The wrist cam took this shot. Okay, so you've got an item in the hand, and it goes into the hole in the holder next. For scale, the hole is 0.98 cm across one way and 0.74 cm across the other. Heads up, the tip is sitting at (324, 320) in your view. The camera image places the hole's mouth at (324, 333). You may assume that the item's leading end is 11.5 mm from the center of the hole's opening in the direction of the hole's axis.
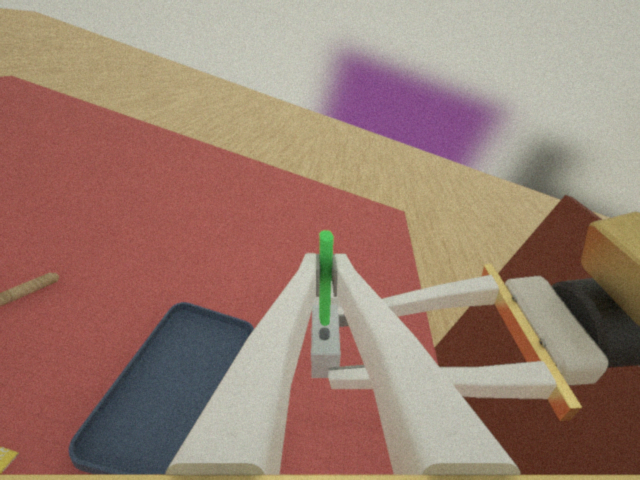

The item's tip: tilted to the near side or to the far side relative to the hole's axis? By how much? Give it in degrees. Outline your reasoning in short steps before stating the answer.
Tip at (324, 320)
50 mm back along its center line: (325, 262)
If it were straight, that would be at (325, 262)
The difference has a component of 0.1 px to the near side
At about 1.32 px/mm, that's 0.1 / 1.32 = 0.1 mm
Its tail end leans asin(0.1 / 50) = 0° that way
Answer: 0°
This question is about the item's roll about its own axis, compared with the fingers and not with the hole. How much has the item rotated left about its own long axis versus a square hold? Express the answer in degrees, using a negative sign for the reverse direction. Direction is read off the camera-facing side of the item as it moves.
-15
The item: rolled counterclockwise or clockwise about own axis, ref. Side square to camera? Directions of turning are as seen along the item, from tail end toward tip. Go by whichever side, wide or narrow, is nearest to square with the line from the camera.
counterclockwise
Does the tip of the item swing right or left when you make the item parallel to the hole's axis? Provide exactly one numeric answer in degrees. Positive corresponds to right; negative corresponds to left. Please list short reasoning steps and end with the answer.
Tip at (324, 320)
50 mm back along its center line: (325, 262)
If it were straight, that would be at (325, 262)
The difference has a component of 0.0 px right
At about 1.91 px/mm, that's 0.0 / 1.91 = 0.0 mm
Its tail end leans asin(0.0 / 50) = 0° that way
Answer: 0
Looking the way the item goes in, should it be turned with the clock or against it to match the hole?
With it
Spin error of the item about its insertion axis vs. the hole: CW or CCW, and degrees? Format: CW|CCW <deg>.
CCW 15
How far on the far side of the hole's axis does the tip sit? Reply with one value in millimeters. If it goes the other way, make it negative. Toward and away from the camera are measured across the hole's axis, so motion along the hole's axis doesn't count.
2.1
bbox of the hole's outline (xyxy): [318, 327, 330, 340]
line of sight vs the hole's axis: 33°
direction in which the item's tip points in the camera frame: [0.00, 0.77, 0.64]
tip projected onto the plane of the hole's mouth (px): (324, 330)
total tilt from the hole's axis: 0°
